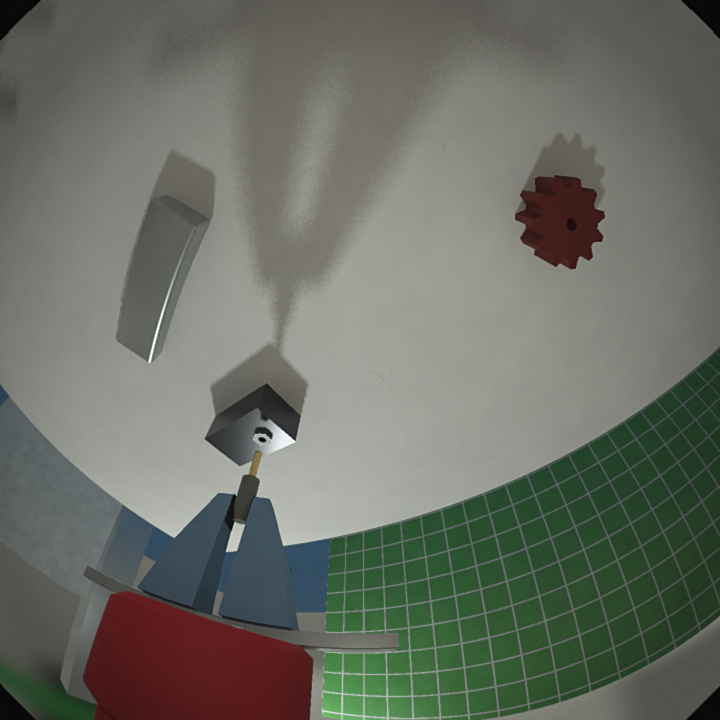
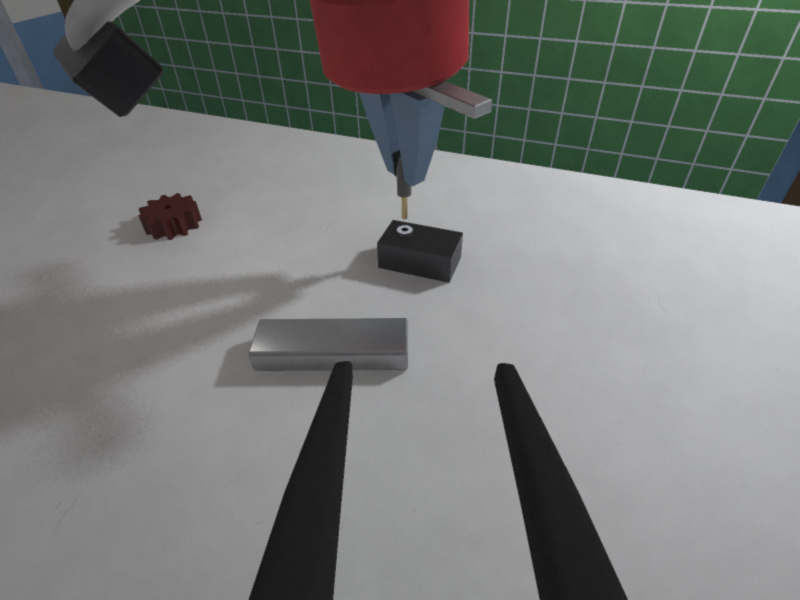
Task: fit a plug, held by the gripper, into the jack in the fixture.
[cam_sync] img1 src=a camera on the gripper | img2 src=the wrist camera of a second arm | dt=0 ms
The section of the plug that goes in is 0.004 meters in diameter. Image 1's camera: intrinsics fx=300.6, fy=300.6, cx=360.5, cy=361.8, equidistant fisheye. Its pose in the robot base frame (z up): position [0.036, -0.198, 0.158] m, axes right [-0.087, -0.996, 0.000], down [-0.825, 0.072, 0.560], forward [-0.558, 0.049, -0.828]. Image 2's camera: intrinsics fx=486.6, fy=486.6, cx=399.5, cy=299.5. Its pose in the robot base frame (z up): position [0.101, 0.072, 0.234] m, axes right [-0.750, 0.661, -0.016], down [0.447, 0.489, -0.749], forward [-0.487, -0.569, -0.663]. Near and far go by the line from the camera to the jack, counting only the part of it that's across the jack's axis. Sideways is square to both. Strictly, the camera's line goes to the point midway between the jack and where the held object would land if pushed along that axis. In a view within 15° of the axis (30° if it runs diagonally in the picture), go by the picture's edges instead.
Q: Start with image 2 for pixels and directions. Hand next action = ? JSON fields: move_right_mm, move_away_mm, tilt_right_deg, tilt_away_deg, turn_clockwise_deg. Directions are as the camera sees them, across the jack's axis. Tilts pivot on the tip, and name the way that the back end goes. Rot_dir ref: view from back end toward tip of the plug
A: {"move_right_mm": 0.0, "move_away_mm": -0.2, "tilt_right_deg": 0, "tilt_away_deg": 0, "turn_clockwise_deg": 0}
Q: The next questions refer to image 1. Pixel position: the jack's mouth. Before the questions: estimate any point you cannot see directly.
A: (262, 439)
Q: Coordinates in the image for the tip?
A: (259, 452)
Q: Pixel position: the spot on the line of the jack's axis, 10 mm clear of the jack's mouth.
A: (258, 453)
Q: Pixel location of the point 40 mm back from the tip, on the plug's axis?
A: (240, 518)
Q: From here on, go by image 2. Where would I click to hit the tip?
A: (404, 218)
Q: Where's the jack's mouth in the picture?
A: (404, 229)
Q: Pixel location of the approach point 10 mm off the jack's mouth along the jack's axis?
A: (404, 216)
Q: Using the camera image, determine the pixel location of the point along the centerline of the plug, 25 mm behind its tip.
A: (404, 183)
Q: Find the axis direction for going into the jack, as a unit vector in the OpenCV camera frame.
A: [0.02, 0.75, 0.66]
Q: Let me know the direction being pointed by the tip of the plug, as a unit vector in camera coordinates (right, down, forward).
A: [0.02, 0.75, 0.66]
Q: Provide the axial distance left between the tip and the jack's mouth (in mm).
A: 8.6 mm
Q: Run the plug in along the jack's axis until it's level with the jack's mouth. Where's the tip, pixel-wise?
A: (404, 229)
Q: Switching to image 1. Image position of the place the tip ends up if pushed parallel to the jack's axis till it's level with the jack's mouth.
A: (262, 440)
